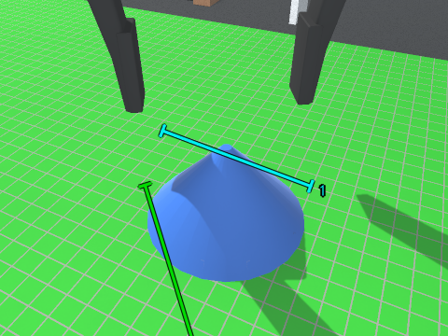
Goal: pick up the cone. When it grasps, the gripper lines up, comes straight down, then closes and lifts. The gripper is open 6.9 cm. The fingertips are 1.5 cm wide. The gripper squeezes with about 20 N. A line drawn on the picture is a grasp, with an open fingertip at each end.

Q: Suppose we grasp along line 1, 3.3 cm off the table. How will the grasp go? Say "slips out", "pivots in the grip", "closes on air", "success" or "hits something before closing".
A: slips out
